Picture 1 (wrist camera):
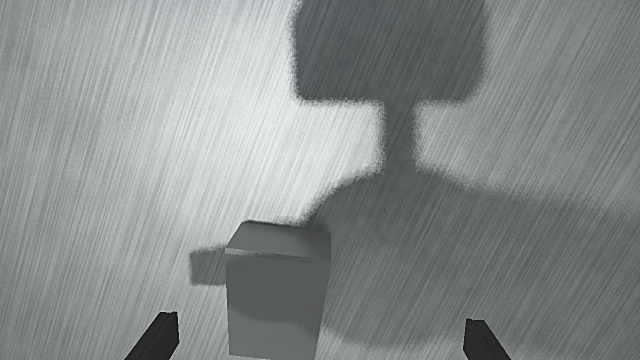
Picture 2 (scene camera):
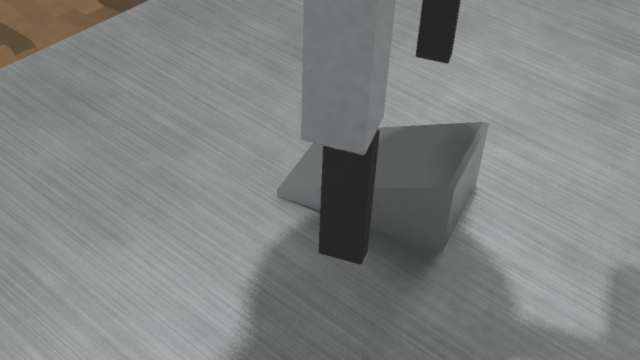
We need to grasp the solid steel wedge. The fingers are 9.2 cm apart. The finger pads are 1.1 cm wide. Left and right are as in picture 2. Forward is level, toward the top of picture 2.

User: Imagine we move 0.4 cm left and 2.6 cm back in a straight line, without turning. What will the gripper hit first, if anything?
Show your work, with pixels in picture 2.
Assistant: Path of the gripper's tip: (394, 140) to (387, 201)
Height above the table: 3.7 cm to 3.7 cm
Nothing is in the way.
Answer: Nothing
